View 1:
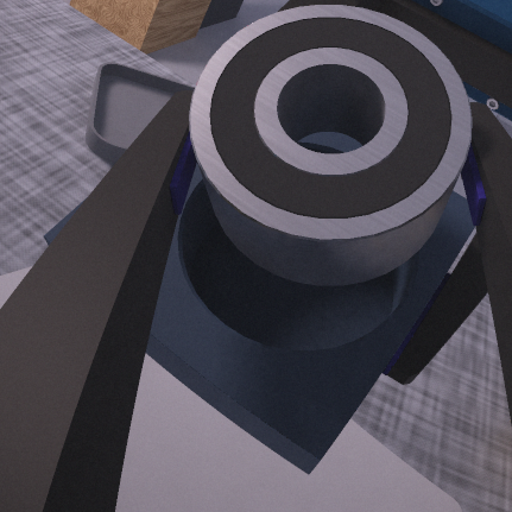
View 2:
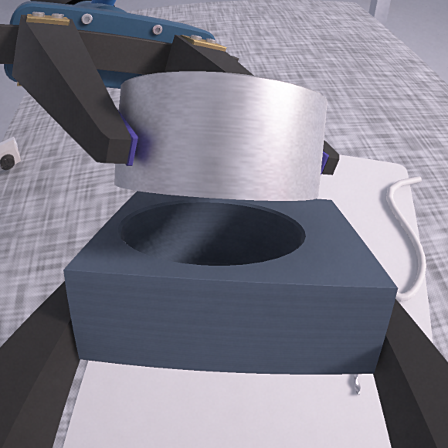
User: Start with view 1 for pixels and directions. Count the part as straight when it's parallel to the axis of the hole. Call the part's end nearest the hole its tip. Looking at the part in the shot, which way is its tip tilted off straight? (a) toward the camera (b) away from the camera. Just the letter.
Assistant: b
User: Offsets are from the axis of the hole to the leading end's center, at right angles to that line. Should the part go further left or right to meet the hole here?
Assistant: left
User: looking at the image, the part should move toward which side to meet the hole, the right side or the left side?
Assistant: the left side
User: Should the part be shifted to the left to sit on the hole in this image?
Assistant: Yes
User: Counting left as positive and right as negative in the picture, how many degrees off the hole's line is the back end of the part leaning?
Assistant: 5°
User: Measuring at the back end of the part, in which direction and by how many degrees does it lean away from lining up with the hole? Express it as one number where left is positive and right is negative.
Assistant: +5°
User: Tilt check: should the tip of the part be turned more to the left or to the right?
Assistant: left
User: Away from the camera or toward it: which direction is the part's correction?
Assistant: Toward the camera.
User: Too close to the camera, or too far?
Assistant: Too far.
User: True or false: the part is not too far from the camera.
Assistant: False
